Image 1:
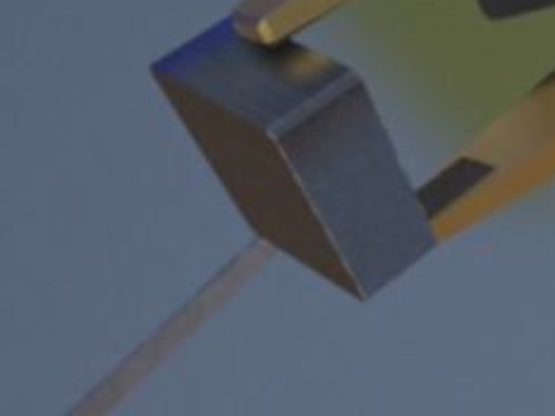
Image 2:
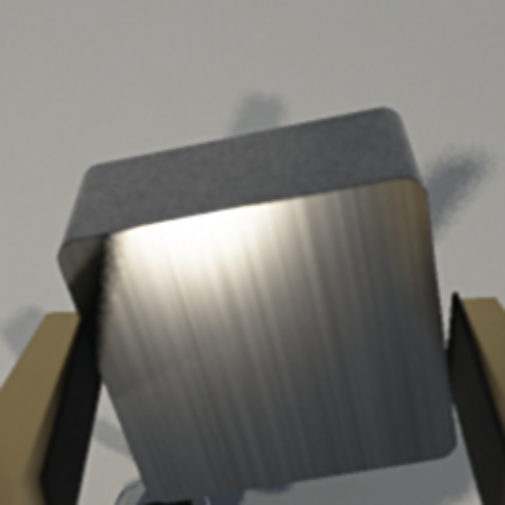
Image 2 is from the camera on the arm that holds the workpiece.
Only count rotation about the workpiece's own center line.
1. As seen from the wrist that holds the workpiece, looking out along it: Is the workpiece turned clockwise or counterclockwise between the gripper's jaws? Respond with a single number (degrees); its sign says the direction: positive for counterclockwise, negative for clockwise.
10
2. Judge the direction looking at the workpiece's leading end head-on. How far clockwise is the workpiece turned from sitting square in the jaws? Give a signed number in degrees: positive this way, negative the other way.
10
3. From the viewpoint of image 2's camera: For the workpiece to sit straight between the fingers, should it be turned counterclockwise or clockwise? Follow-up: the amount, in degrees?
10 degrees clockwise
